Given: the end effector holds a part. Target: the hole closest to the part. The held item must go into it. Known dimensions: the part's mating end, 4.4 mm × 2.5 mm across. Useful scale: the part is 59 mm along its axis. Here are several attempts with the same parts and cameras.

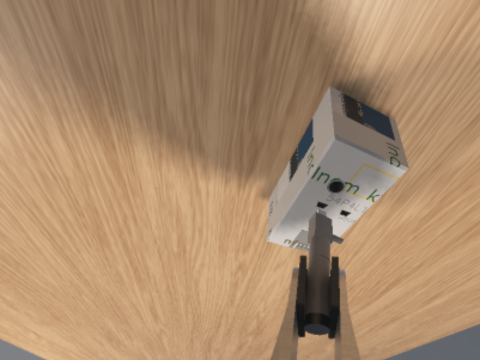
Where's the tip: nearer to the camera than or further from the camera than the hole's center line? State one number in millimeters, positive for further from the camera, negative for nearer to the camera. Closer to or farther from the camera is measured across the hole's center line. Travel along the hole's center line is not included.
-1
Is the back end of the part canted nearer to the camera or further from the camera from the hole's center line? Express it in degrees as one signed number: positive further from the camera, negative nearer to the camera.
-8.4
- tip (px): (320, 211)

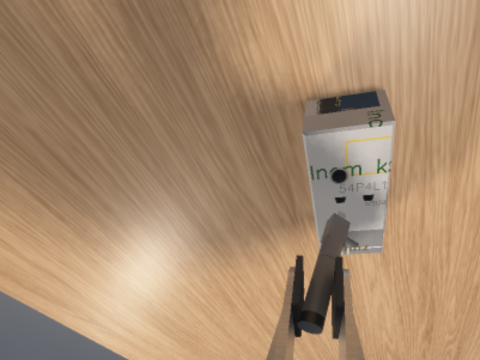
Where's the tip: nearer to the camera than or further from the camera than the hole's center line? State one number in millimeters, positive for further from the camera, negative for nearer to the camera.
0
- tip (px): (340, 213)
